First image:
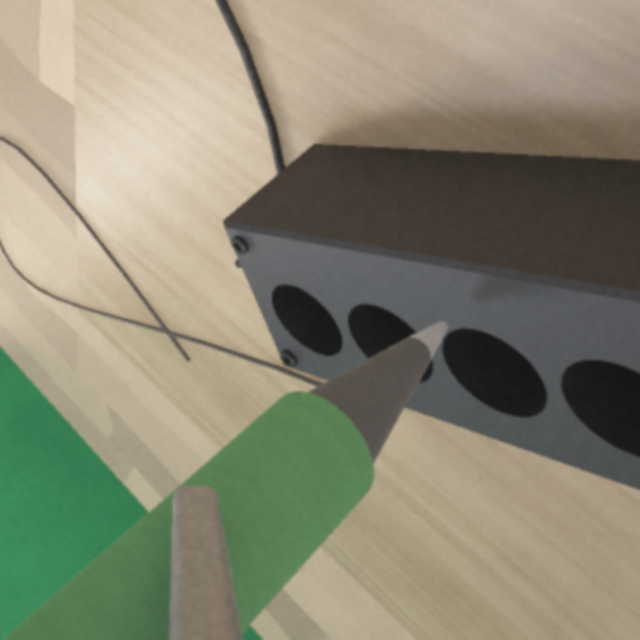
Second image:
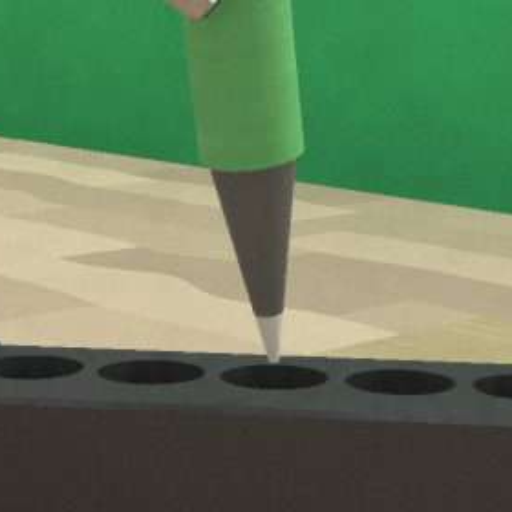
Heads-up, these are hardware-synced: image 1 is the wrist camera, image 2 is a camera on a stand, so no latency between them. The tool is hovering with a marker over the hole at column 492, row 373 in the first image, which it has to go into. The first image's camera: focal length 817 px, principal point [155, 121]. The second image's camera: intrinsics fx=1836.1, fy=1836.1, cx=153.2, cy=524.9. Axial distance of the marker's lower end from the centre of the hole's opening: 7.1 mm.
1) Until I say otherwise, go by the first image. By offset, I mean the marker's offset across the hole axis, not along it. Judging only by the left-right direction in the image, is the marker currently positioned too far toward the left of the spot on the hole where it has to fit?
Yes
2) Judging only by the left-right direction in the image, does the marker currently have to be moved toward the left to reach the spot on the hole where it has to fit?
No
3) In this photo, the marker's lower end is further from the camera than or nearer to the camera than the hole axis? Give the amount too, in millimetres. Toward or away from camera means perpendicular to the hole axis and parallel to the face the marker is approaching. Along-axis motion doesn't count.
nearer, 12.3 mm
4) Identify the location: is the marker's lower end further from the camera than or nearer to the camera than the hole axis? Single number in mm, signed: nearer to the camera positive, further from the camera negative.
12.3
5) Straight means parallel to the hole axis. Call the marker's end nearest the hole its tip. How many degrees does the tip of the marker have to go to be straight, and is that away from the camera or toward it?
12.6°, toward the camera
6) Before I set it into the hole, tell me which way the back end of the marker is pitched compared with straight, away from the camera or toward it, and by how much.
Toward the camera by 12.6°
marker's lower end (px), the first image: [443, 325]
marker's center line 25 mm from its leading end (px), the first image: [374, 393]
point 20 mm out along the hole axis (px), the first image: [440, 442]
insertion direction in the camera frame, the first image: [0.70, -0.49, 0.52]
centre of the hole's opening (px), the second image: [274, 376]
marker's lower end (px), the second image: [274, 361]
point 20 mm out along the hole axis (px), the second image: [276, 277]
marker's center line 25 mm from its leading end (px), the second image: [260, 237]
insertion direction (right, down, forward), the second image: [0.00, 0.95, 0.31]
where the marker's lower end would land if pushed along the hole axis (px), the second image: [273, 397]
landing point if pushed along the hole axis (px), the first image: [462, 302]
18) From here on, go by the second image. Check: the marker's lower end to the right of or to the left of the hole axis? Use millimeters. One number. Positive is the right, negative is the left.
-0.1
